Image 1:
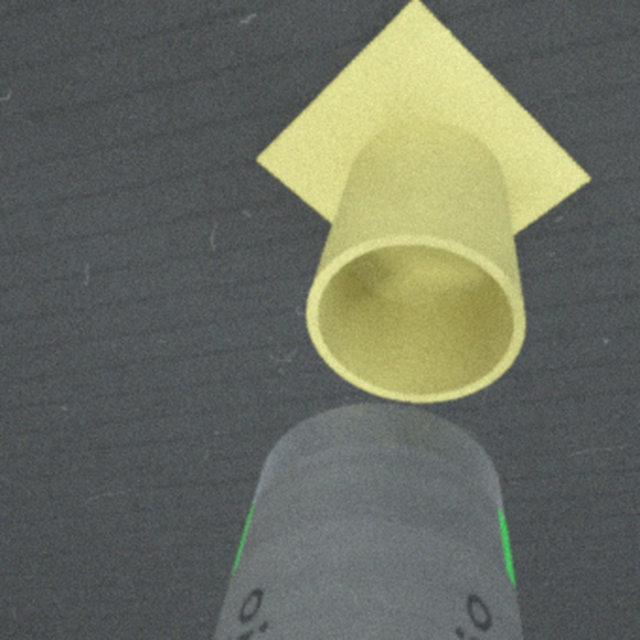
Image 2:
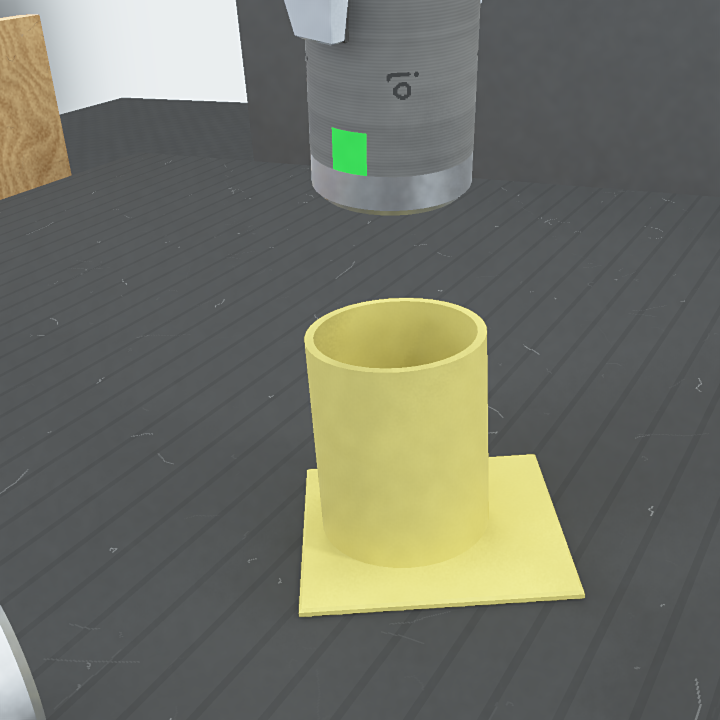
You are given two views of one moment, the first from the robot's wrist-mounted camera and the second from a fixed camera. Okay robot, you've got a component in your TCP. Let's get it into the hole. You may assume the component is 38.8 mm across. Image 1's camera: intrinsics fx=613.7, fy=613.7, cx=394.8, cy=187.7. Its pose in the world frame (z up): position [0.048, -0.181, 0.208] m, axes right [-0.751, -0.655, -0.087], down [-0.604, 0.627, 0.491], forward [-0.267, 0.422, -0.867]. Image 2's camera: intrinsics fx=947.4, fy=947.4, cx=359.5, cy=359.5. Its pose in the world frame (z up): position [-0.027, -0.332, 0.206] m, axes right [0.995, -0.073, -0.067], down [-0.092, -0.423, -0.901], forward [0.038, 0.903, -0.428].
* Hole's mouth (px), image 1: [414, 325]
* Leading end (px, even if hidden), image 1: [380, 487]
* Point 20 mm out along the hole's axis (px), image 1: [407, 398]
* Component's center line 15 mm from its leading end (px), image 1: [374, 575]
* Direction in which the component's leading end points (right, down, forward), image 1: [0.03, -0.38, 0.92]
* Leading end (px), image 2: [391, 186]
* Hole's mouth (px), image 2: [395, 332]
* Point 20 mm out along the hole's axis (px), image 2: [391, 258]
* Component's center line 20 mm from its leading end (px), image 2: [391, 105]
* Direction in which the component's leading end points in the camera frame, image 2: [0.02, 0.84, 0.54]
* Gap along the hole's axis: 37.3 mm
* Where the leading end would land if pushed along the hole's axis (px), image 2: [399, 326]
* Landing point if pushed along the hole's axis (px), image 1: [399, 330]
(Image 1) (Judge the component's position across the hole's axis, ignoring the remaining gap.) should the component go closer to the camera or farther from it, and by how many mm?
closer to the camera, 1.8 mm
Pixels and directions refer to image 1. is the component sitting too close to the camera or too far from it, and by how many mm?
too far from the camera, 1.8 mm
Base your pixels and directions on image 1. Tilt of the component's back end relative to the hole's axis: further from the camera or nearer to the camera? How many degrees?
Nearer, 7°
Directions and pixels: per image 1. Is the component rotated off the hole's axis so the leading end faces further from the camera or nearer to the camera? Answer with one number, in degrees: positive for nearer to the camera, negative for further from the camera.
-7
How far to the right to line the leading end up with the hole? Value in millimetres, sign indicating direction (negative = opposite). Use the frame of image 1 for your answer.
3.2
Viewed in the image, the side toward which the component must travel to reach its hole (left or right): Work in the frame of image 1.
Right
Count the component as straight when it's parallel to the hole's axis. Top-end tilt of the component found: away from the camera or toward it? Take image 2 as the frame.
The top end is tilted 7° toward the camera.
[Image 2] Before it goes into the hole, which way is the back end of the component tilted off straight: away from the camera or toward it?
The back end is tilted 7° toward the camera.
